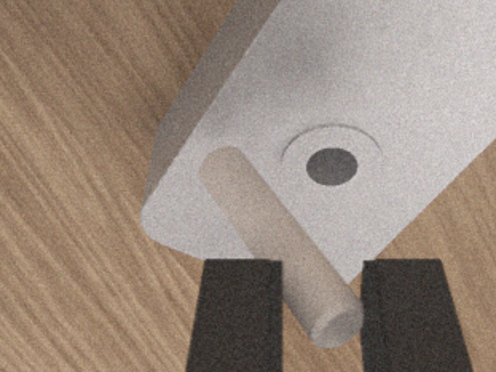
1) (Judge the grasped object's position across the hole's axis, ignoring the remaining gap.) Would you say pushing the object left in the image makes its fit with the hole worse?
Yes

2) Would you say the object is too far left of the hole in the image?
Yes

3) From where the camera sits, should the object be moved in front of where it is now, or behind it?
behind

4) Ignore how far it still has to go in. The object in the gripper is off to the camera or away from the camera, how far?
To the camera, 8 mm.

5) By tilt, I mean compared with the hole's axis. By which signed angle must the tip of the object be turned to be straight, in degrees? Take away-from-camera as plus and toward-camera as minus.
-4°

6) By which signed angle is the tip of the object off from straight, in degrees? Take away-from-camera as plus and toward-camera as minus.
+4°

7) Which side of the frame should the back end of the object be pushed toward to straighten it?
Left
